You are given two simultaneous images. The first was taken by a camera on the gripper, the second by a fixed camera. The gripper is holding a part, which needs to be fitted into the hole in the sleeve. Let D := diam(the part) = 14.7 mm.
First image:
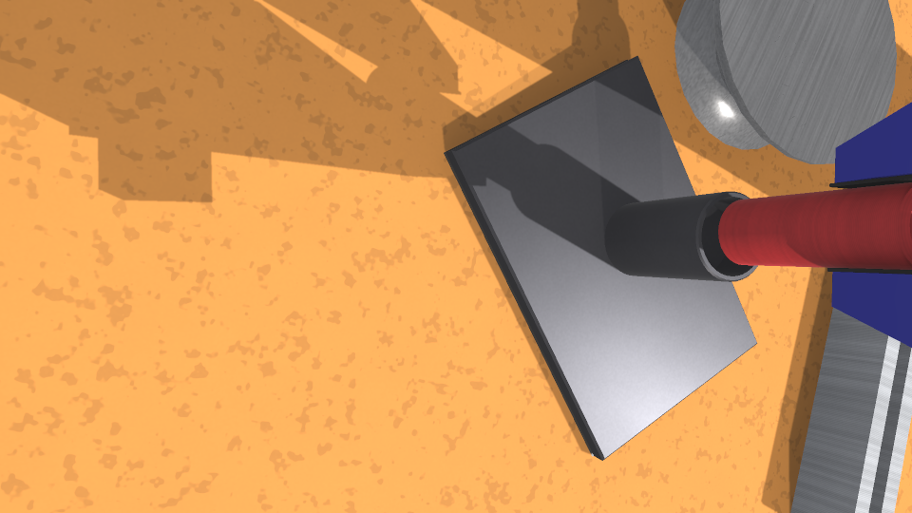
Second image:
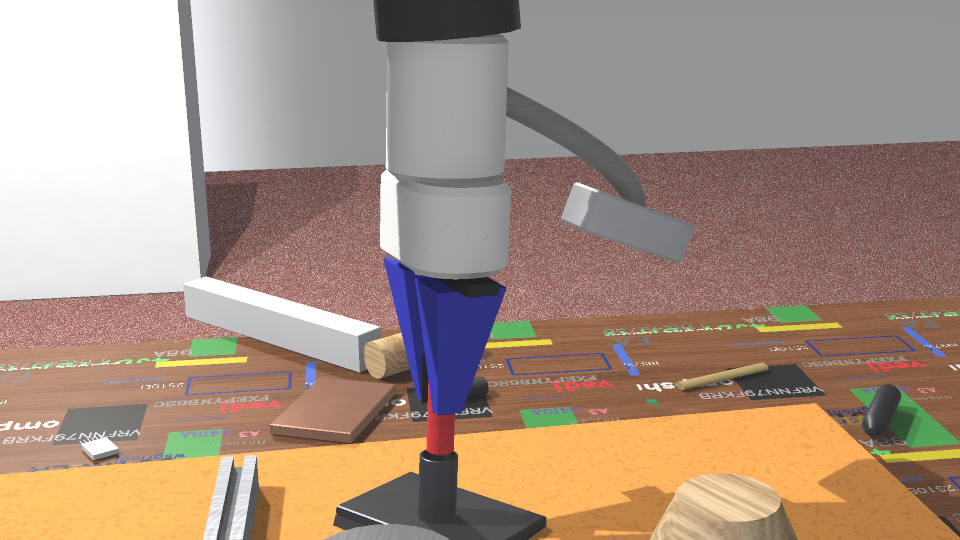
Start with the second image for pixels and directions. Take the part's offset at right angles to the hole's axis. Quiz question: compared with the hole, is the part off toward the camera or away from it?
Toward it
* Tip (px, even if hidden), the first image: [740, 232]
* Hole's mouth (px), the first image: [733, 236]
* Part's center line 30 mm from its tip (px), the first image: [874, 227]
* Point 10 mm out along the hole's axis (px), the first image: [770, 235]
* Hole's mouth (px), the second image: [438, 454]
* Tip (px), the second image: [440, 451]
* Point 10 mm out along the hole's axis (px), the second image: [439, 437]
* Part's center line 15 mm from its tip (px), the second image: [440, 424]
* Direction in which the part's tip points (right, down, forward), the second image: [-0.04, 0.97, 0.23]
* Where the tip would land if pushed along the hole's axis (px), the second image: [439, 455]
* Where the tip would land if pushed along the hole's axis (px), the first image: [732, 232]
